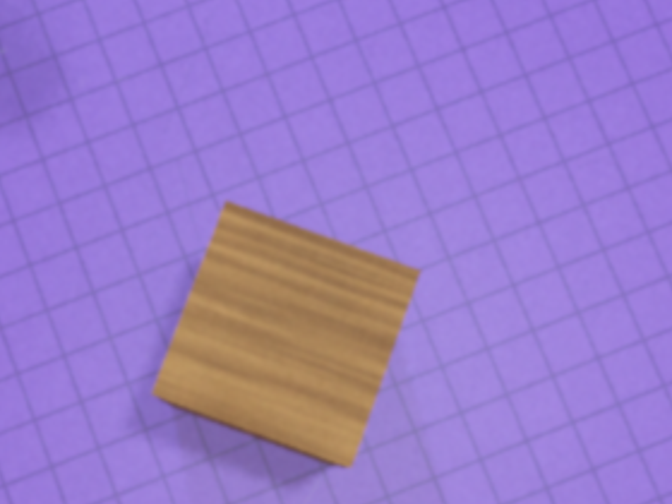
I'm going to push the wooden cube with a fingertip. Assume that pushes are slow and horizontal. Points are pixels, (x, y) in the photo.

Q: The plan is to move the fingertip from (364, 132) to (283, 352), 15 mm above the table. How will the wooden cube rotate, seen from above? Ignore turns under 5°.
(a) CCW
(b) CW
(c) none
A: c
